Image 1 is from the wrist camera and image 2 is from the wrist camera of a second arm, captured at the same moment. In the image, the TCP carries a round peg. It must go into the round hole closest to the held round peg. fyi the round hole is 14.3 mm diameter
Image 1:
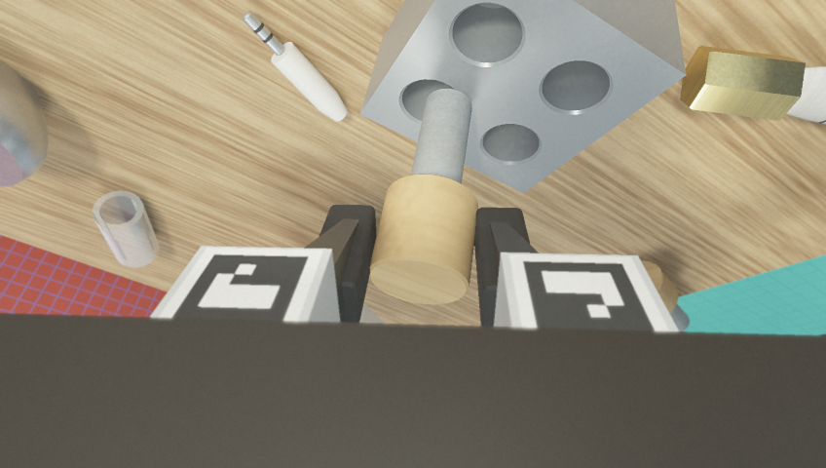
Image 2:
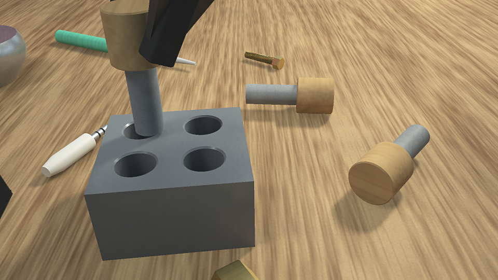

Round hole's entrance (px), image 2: (142, 128)
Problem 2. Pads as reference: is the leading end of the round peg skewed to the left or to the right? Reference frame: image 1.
Right
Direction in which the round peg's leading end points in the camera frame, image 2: [0.02, 0.85, 0.53]
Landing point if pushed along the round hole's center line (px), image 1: (449, 101)
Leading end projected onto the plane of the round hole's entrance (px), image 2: (150, 132)
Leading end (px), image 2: (150, 128)
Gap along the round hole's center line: 2 mm
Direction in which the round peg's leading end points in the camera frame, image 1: [0.15, -0.85, 0.51]
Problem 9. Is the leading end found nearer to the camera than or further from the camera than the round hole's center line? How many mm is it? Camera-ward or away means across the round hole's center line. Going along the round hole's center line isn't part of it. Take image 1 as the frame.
Nearer, 2 mm
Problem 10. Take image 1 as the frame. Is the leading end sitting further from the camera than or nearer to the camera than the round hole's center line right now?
Nearer
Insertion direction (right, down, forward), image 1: [0.15, -0.85, 0.51]
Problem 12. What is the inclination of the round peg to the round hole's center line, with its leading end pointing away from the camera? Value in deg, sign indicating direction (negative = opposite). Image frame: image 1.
0
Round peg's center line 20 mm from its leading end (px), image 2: (142, 80)
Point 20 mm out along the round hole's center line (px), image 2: (133, 81)
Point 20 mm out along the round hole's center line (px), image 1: (417, 170)
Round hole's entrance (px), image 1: (430, 104)
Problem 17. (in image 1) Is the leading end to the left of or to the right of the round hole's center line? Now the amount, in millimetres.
Right, 4 mm
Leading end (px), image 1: (448, 106)
